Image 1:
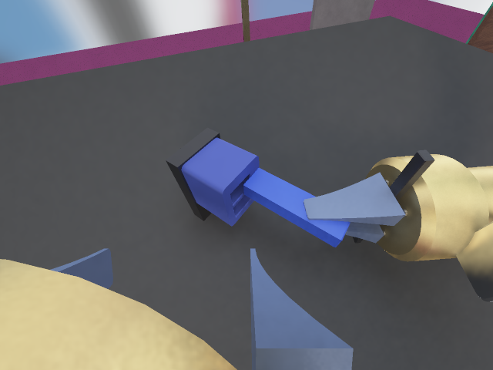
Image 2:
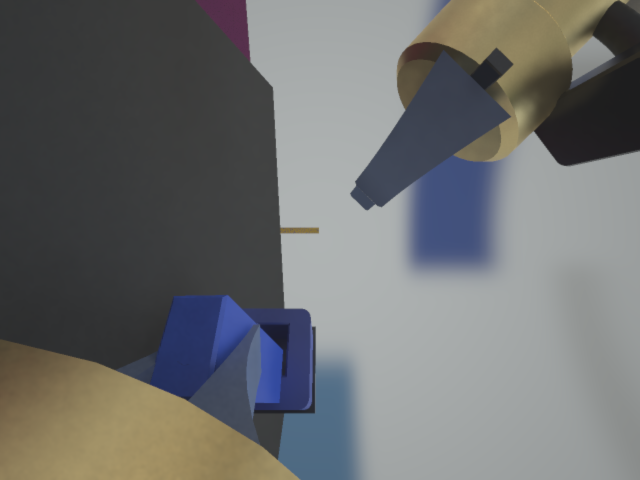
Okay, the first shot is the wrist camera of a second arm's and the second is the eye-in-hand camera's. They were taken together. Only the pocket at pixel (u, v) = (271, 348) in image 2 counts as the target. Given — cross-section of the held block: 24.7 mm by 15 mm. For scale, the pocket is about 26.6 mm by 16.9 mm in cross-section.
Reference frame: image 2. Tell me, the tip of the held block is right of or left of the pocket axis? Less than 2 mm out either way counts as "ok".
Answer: ok
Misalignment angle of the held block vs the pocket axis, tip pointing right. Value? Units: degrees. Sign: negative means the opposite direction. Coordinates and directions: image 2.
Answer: 3
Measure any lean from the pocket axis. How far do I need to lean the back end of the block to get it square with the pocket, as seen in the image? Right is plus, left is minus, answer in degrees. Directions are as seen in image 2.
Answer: 3°
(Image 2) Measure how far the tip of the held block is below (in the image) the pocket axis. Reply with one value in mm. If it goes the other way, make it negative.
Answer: 13.5
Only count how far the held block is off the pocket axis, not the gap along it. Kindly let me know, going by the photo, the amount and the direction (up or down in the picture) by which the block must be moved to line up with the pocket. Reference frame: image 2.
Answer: Up, 13.5 mm
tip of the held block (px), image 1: (250, 180)
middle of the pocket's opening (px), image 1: (241, 189)
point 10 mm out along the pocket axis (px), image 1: (250, 194)
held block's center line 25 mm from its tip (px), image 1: (273, 193)
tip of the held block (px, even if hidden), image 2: (267, 375)
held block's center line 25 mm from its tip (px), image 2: (255, 370)
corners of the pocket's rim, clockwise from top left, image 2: (258, 324), (288, 324), (284, 375), (252, 375)
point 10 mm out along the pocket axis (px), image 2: (268, 344)
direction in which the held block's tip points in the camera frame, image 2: [0.05, 0.51, 0.86]
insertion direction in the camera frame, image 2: [0.00, 0.53, 0.85]
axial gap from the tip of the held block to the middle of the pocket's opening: 0.6 mm
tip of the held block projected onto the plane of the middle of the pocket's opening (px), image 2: (267, 375)
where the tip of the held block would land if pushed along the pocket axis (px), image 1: (250, 180)
